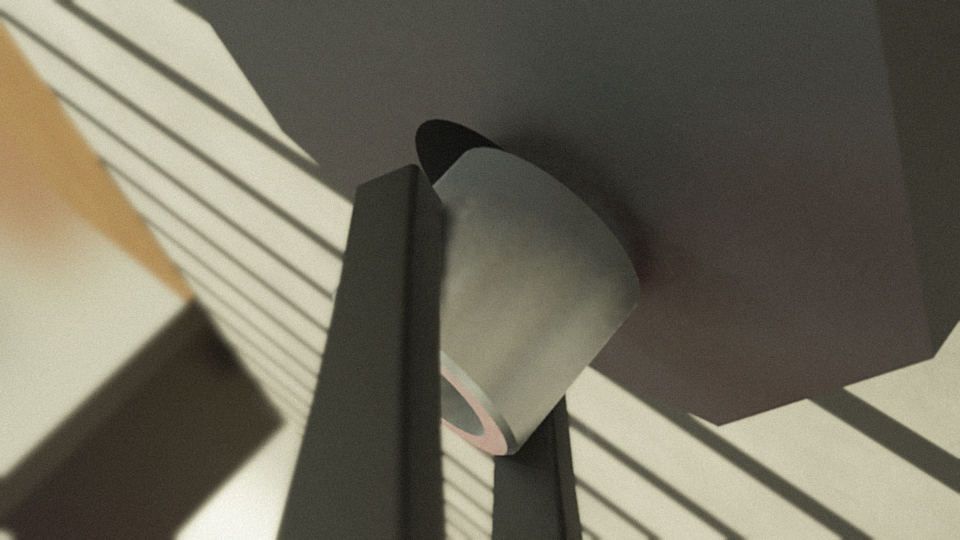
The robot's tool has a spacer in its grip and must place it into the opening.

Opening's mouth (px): (494, 203)
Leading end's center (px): (545, 234)
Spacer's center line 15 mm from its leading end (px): (461, 328)
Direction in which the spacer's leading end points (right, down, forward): [0.64, -0.70, 0.32]
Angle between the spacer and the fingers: 45°
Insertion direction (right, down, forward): [0.64, -0.69, 0.33]
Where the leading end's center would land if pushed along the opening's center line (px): (558, 220)
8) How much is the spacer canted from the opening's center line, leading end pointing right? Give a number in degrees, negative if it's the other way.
-1
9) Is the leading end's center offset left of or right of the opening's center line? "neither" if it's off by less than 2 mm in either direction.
Right
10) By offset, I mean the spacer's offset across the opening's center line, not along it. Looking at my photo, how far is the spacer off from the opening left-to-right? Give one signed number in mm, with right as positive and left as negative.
+7.0 mm
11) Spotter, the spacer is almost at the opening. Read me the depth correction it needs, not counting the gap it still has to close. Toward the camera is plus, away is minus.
-9.4 mm
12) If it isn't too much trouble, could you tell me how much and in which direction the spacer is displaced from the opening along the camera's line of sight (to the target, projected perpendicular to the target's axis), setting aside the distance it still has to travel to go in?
9.4 mm toward the camera
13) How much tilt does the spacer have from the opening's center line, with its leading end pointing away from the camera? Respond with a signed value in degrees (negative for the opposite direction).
-1
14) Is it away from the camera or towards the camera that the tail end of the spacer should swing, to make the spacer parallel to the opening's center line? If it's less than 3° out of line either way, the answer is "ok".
ok
